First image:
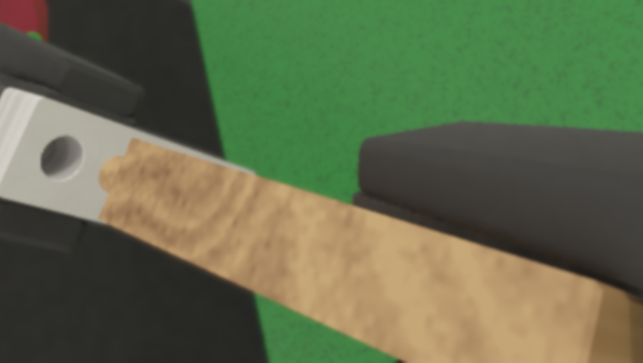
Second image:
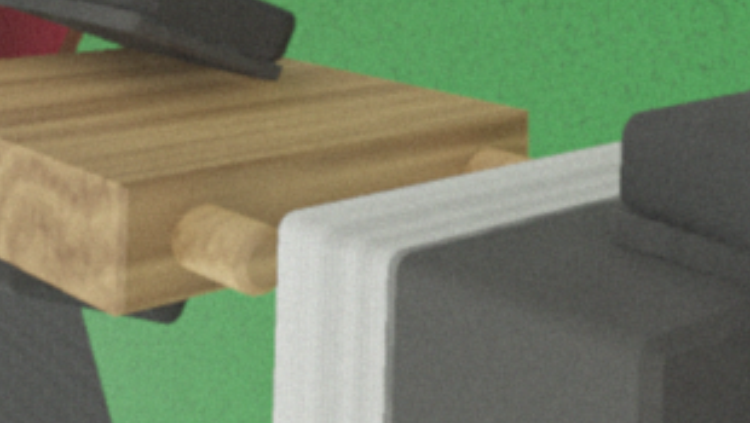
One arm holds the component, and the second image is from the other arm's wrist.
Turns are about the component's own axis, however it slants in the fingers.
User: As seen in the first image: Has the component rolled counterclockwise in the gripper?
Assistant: No
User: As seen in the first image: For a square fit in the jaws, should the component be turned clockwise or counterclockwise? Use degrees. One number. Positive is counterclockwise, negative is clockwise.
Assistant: 23
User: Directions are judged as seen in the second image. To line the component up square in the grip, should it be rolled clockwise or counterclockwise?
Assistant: Clockwise
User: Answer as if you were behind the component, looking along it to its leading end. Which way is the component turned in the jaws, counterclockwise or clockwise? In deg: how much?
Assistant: Clockwise, 23°
